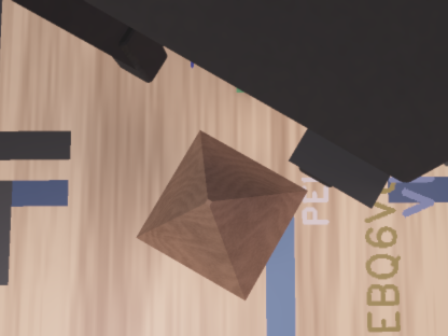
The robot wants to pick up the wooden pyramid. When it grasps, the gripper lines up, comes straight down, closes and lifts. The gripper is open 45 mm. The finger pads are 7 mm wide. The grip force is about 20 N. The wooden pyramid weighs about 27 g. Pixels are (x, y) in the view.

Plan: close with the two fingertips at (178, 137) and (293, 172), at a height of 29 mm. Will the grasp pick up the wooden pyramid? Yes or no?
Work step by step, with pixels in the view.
Way in: clear.
Between the pads: nothing. They close 5 mm to the side of it.
Answer: No
